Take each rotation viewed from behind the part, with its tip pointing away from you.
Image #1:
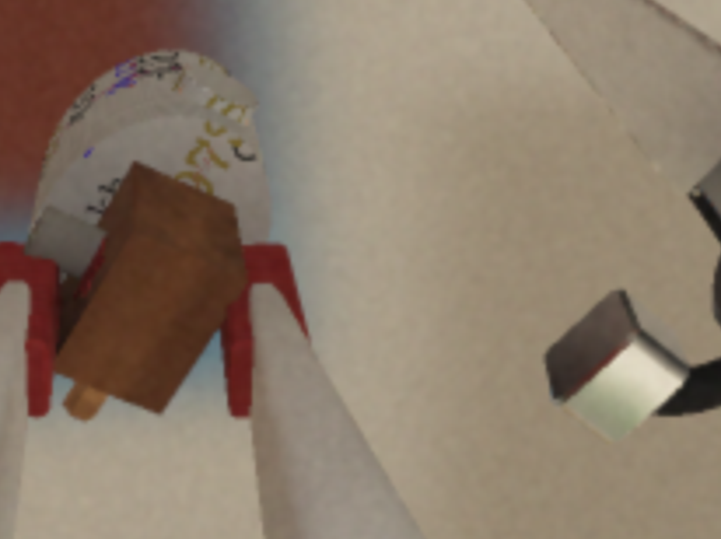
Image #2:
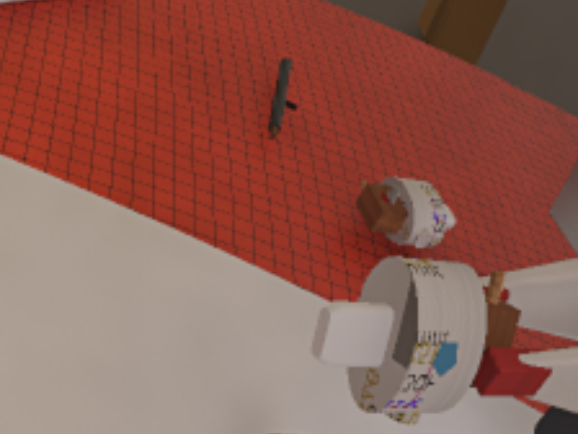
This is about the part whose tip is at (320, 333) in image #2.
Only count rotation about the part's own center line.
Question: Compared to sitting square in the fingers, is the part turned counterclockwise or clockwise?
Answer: Clockwise

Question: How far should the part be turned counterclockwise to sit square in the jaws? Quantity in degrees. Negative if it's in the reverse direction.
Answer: 27
